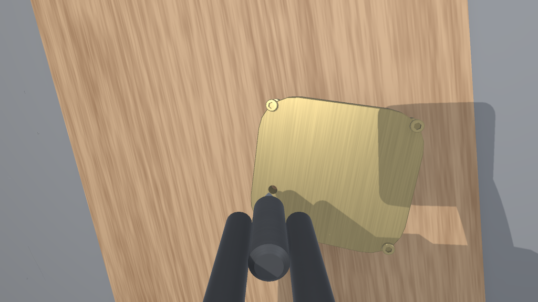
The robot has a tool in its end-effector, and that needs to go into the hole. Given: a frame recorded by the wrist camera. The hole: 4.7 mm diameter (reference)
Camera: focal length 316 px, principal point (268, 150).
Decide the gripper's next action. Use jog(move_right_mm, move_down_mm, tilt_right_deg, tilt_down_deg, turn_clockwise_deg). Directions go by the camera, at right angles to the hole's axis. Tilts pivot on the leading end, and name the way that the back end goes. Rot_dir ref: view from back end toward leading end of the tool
jog(0.0, 1.3, -13, -2, 0)

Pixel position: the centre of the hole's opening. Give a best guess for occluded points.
(272, 189)

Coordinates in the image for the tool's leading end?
(268, 193)

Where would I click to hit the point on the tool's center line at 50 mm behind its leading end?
(268, 249)

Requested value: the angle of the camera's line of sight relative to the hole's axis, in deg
22.4°

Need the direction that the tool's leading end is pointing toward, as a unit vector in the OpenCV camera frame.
[0.00, -0.24, 0.97]

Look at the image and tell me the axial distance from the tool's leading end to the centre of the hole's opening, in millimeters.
8.9 mm

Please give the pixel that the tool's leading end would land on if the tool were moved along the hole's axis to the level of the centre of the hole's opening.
(272, 187)
